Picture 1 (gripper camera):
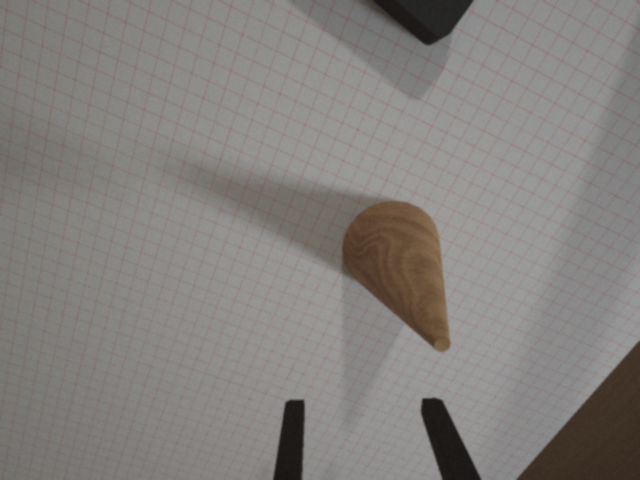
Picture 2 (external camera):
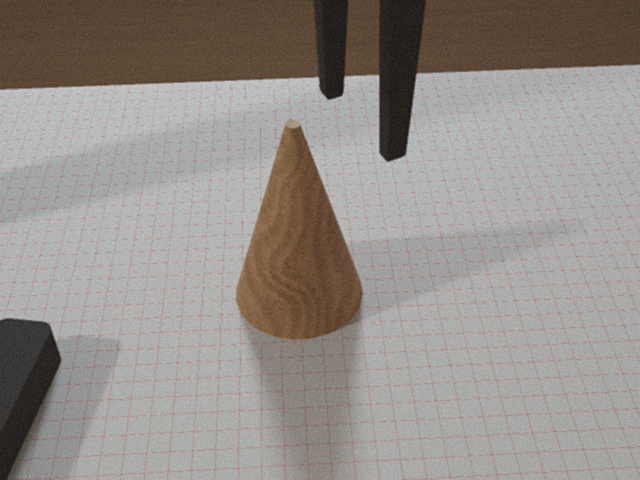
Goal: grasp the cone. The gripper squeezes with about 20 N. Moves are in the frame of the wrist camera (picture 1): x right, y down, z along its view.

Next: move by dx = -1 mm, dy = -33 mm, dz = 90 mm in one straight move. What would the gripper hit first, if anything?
The cone
